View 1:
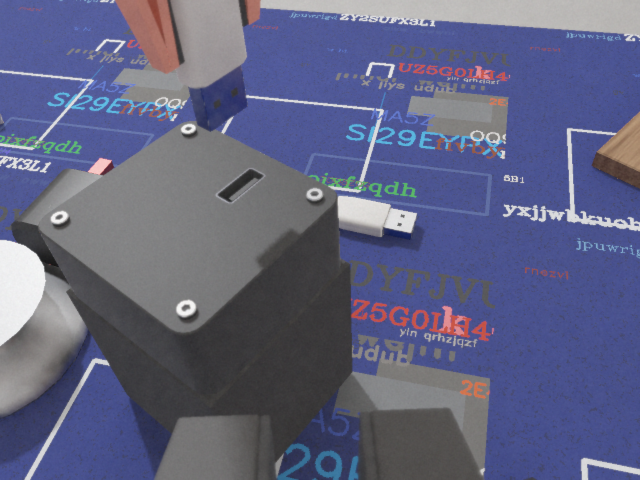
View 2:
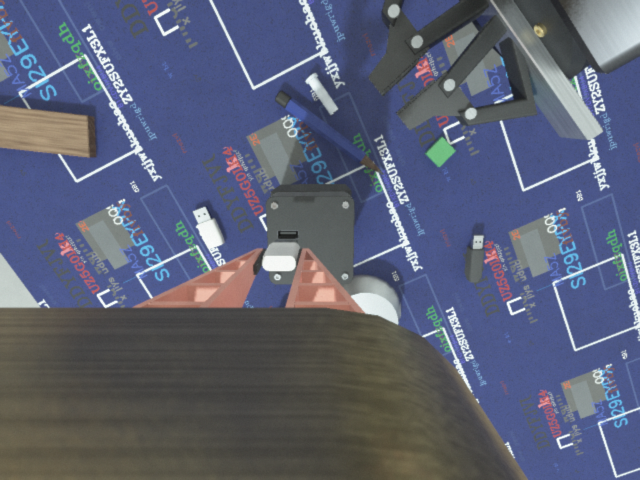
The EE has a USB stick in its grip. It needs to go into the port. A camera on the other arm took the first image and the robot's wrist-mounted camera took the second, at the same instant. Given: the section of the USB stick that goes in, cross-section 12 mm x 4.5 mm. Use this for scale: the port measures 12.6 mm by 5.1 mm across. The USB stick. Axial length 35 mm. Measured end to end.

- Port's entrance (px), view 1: (240, 185)
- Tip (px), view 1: (223, 116)
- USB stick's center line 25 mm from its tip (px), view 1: (201, 10)
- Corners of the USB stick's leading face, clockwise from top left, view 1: (196, 125), (234, 100), (248, 106), (210, 133)
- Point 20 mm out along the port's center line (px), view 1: (228, 120)
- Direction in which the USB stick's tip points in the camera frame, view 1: [0.05, 0.67, 0.74]
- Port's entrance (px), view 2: (288, 234)
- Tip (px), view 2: (286, 243)
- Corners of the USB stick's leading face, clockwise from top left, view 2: (275, 239), (297, 239), (297, 247), (275, 247)
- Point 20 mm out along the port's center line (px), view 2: (284, 242)
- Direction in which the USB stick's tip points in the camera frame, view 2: [0.00, -0.24, 0.97]
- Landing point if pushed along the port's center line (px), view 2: (290, 234)
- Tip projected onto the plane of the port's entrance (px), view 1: (237, 188)
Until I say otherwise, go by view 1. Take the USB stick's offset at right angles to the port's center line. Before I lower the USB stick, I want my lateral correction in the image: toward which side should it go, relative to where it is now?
The right.
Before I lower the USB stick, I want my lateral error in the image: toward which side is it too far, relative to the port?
The left.
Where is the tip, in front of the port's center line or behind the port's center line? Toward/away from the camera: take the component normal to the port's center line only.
In front
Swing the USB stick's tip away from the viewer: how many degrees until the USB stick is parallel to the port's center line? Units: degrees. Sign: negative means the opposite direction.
0
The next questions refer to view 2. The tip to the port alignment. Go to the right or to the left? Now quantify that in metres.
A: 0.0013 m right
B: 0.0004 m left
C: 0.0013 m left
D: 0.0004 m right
C
